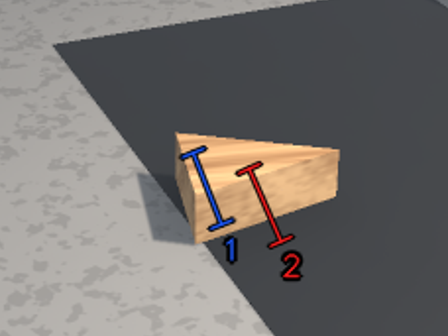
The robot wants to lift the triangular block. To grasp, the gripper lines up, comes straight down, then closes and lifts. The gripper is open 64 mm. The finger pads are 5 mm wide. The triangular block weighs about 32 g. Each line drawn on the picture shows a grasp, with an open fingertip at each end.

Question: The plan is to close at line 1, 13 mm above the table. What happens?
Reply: It's held firmly, and lifts cleanly.
